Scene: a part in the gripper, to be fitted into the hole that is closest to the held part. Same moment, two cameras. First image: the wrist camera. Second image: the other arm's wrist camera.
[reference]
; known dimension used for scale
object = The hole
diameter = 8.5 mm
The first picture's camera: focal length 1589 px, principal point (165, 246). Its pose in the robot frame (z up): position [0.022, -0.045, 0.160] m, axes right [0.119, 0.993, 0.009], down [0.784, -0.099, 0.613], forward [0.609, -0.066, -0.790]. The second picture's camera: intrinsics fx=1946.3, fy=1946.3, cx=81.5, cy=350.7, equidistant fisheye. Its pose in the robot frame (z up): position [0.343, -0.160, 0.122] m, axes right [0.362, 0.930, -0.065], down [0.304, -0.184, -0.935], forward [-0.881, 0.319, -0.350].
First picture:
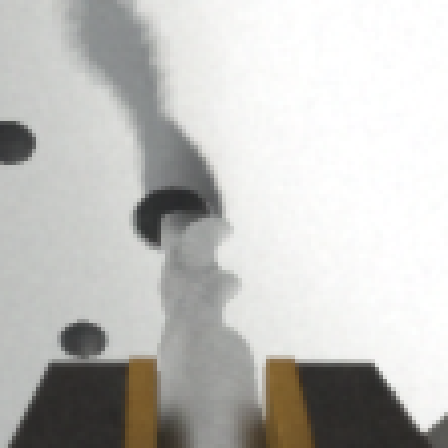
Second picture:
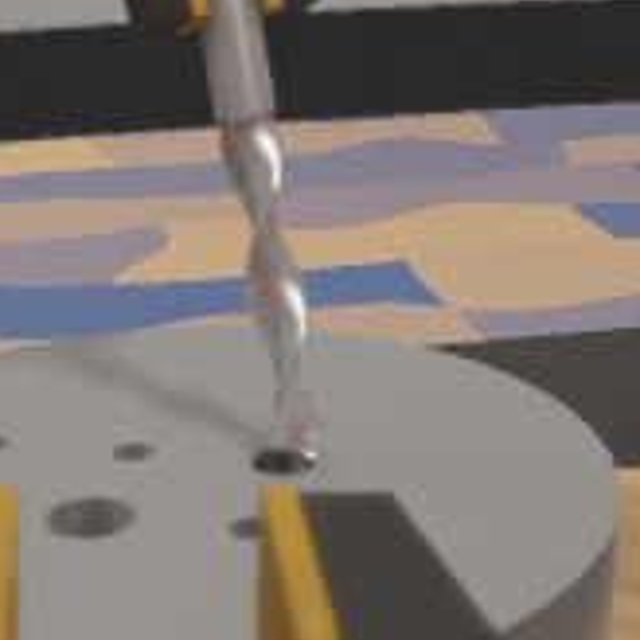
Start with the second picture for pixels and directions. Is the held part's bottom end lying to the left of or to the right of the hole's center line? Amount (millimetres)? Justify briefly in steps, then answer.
Leading end at (300, 444), hole at (282, 460)
Gap along the axis ≈ 1.8 mm
Pushed straight in, it lands at (300, 456)
Its miss has a component of 18.4 px to the right
Scale that way ≈ 7.46 px/mm
Offset = 18.4 / 7.46 = 2.5 mm
Answer: Right, 2.5 mm
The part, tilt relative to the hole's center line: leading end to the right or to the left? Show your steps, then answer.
Leading end at (300, 444)
50 mm back along its center line: (239, 76)
If it were straight, that would be at (289, 77)
The difference has a component of 50.9 px to the left
At about 7.68 px/mm, that's 50.9 / 7.68 = 6.6 mm
Its tail end leans asin(6.6 / 50) = 8° that way, so its leading end points to the right
Answer: Right
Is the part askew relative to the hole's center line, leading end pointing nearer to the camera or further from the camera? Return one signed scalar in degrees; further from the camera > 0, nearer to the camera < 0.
-21
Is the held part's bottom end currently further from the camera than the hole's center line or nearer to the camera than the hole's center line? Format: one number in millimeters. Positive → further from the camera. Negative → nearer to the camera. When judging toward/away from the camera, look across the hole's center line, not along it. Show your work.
The second picture: leading end at (300, 444), hole at (282, 460)
The first picture: leading end at (196, 228), hole at (172, 220)
Let g be the gap along the axis, d the offset away from the second picture's camera, and s the offset to the right in the second picture
s ≈ 2.5 mm
In the second picture it looks 2.1 mm out along the axis: 0.91 g + 0.41 d = 2.1
In the first picture it looks 0.9 mm out along the axis: 0.6 g - 0.75 d + 0.28 s = 0.9
Solving: g = 1.8 mm, d = 1.2 mm
Answer: 1.2
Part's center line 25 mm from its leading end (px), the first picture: (201, 296)
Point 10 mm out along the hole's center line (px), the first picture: (173, 275)
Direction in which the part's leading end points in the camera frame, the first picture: [0.00, -0.28, 0.96]
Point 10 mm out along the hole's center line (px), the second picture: (280, 391)
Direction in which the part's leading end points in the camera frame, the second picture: [0.16, 0.99, -0.01]
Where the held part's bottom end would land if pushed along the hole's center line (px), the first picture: (196, 218)
